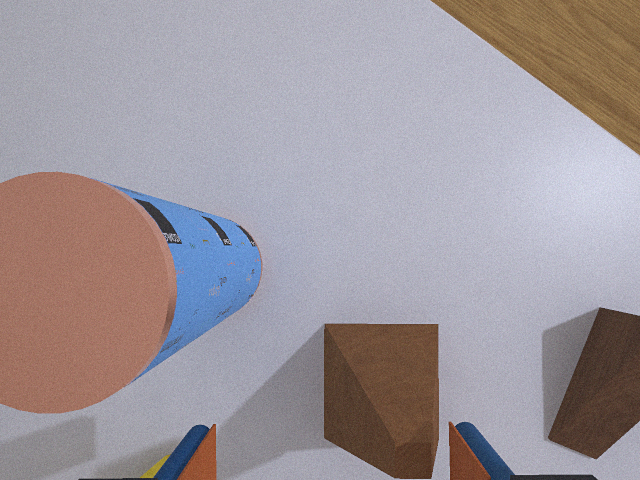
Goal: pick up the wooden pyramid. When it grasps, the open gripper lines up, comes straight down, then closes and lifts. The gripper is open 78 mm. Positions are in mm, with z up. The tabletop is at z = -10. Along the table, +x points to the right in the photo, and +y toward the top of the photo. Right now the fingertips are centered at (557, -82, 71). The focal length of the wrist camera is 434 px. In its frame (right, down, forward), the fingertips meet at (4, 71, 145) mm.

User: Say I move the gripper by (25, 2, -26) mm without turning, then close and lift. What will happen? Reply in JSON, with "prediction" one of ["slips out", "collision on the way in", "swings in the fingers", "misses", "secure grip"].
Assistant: {"prediction": "secure grip"}

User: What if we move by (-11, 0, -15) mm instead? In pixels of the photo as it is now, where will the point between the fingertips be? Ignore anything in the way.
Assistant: (302, 432)

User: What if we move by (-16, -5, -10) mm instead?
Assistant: (286, 452)

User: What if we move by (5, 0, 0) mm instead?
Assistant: (347, 451)

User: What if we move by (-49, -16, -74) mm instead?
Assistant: (235, 415)
